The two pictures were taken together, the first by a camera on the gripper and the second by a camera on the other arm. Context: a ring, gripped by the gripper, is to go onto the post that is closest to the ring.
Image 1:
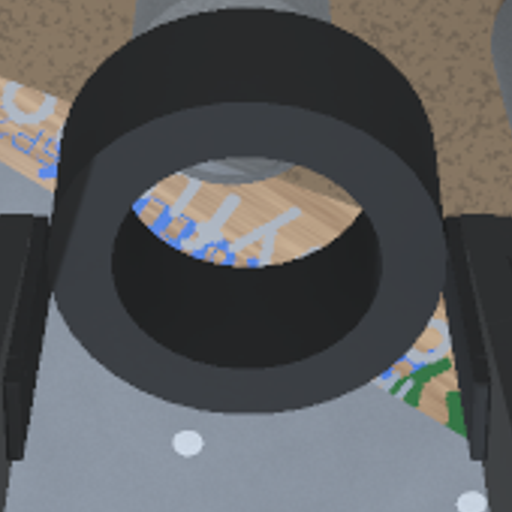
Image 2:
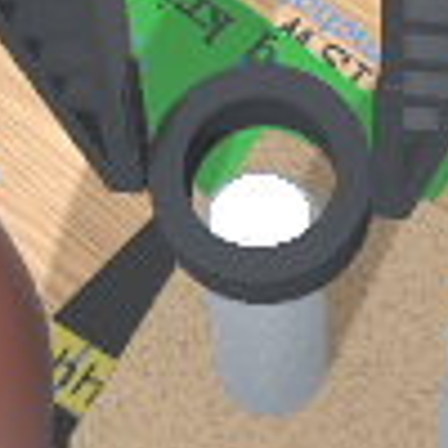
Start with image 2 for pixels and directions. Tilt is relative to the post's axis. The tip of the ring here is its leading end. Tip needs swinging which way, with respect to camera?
Toward the camera.

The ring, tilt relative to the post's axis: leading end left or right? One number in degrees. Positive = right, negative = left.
2

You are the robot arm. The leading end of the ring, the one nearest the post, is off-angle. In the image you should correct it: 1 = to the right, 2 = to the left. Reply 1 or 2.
2

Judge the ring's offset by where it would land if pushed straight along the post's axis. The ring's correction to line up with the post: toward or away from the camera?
Away

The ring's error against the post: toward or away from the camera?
Toward

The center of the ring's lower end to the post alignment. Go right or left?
left

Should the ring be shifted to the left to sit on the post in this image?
Yes
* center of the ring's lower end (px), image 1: [247, 166]
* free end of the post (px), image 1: [231, 97]
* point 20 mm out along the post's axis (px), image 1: [229, 188]
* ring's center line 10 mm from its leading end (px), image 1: [247, 236]
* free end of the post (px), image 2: [259, 219]
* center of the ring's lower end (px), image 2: [264, 197]
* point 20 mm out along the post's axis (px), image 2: [254, 157]
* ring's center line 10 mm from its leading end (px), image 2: [260, 178]
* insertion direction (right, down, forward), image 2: [0.05, 0.60, 0.80]
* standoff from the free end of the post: 11 mm
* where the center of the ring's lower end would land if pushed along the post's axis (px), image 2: [267, 230]
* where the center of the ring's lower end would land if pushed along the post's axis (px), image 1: [247, 116]
